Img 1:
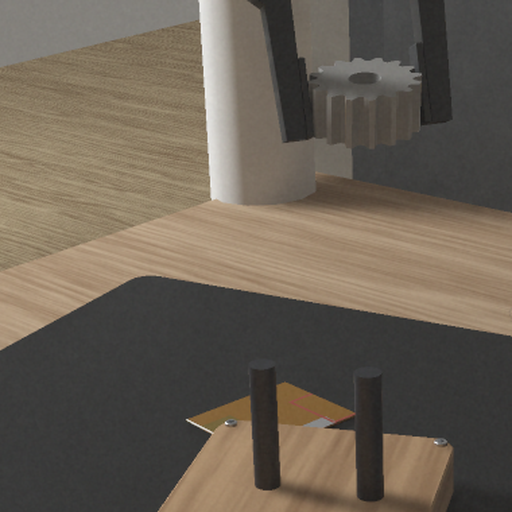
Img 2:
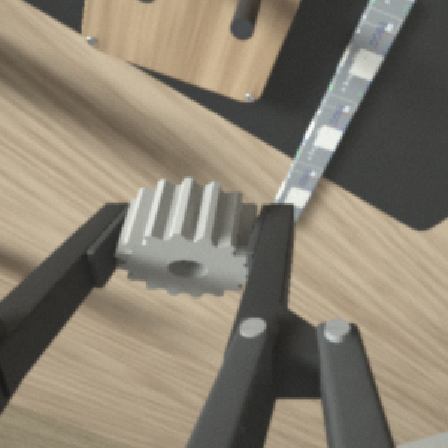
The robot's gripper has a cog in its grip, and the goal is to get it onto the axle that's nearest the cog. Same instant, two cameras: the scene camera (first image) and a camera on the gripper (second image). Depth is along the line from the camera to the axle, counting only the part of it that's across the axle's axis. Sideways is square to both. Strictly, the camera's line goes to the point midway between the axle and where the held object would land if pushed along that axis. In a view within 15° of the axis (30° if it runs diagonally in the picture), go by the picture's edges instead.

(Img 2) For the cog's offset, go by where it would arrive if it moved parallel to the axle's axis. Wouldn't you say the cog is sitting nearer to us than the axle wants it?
No

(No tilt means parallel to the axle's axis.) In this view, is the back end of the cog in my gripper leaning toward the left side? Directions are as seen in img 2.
No

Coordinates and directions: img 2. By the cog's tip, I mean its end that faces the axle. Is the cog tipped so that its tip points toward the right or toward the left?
Its tip points toward the left.

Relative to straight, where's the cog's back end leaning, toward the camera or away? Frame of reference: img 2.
It's leaning away from the camera.

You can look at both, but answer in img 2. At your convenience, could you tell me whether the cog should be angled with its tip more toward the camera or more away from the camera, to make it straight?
Away
